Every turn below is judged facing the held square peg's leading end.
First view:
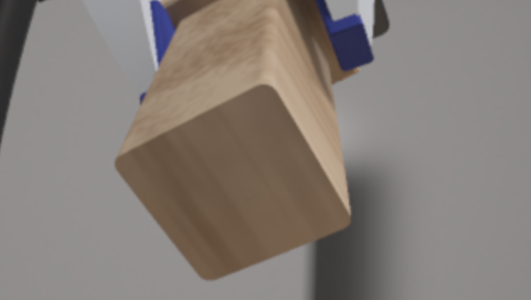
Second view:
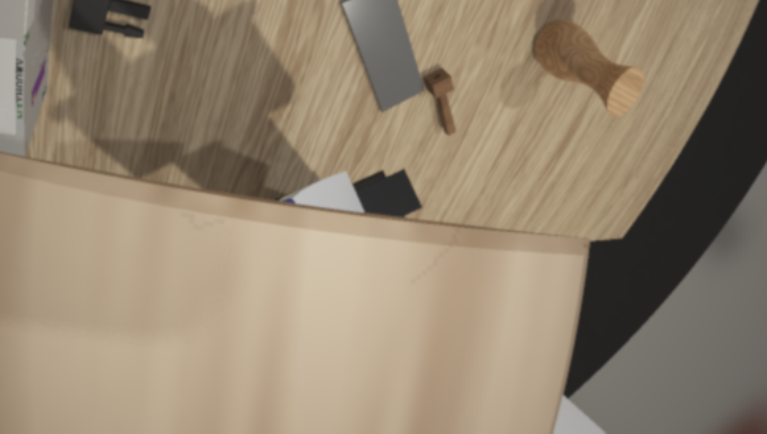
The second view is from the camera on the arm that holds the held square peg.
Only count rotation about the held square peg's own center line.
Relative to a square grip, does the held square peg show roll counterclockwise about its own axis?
yes
